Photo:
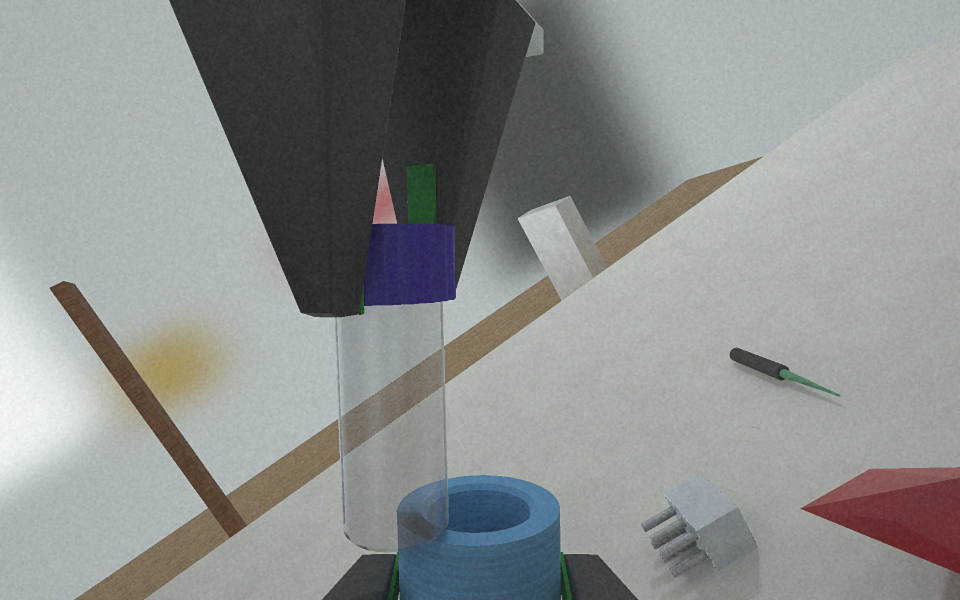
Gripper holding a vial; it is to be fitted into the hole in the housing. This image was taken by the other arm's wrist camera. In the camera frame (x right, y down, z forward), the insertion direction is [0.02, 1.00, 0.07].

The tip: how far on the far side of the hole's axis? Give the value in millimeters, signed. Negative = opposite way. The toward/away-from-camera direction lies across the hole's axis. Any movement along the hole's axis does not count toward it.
-8.2
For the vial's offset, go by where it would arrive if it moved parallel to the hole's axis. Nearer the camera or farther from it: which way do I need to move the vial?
Farther from it.
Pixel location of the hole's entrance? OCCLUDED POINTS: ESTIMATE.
[478, 505]
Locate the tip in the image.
[396, 528]
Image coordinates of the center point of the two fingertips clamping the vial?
[390, 307]
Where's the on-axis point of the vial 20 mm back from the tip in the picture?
[392, 409]
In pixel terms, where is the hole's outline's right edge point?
[529, 502]
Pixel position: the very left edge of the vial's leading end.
[349, 531]
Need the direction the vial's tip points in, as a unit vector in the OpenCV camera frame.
[0.02, 1.00, 0.07]
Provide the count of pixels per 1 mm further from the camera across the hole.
2.4
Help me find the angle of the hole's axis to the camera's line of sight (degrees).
66
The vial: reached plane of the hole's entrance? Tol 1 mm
yes
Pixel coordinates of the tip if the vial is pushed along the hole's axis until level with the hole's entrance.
[396, 531]
